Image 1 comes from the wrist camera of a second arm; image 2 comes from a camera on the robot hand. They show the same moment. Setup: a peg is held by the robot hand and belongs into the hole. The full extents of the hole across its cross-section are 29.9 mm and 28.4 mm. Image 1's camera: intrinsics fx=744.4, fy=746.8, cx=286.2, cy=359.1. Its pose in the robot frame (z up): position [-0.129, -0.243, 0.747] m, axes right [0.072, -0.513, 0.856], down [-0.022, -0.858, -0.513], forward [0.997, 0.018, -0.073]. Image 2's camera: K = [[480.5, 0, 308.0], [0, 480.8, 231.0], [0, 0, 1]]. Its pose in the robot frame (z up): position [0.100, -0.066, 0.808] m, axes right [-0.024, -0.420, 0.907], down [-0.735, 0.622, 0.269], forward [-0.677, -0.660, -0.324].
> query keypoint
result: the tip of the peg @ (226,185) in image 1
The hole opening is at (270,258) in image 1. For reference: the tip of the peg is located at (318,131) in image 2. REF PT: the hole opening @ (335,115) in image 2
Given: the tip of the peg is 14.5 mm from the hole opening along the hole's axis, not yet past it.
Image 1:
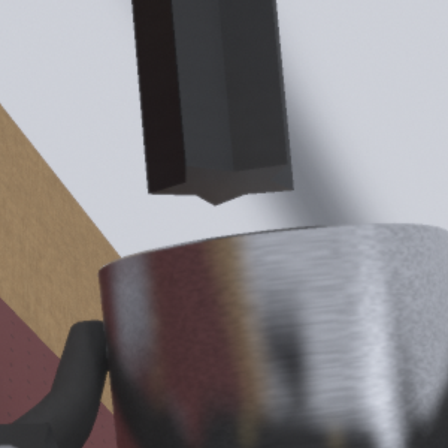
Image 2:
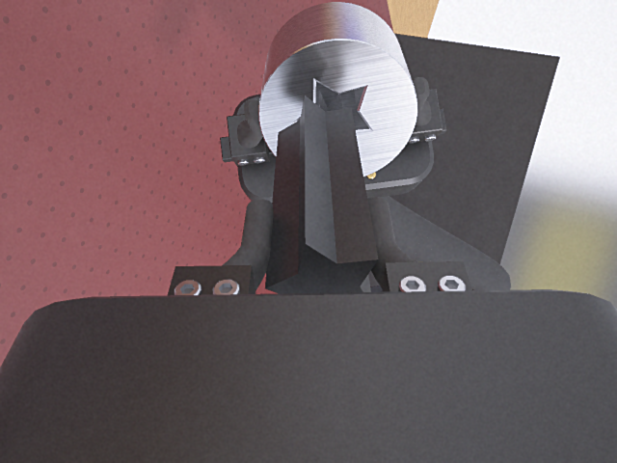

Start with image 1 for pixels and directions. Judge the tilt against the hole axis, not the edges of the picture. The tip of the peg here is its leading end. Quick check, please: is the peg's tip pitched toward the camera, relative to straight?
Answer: Yes

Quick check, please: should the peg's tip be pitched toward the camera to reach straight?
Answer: No

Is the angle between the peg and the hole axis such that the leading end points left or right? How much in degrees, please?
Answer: Left, 1°

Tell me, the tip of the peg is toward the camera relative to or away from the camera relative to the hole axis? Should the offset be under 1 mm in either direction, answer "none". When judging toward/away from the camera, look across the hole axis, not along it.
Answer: Away

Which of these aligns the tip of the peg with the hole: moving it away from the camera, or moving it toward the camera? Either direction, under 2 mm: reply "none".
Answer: Toward

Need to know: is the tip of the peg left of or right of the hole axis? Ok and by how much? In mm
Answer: Left, 6.6 mm

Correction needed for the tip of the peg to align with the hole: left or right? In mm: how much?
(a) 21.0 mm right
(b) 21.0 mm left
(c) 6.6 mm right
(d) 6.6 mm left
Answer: c

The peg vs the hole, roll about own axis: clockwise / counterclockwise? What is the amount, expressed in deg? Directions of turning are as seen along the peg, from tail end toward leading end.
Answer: Clockwise, 10°

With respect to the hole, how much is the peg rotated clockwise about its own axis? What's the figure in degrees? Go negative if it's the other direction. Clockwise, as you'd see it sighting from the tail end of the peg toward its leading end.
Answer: 10
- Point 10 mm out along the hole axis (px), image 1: (264,203)
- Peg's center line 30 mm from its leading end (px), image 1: (212,26)
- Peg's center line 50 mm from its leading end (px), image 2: (322,213)
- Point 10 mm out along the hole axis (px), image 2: (336,128)
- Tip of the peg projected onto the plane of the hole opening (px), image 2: (317,111)
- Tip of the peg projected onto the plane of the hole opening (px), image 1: (235,264)

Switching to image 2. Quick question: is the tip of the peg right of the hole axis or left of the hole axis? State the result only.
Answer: Left

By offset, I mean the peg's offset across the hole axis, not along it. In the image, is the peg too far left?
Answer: Yes

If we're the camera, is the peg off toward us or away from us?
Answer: toward us

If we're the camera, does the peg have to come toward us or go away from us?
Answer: away from us
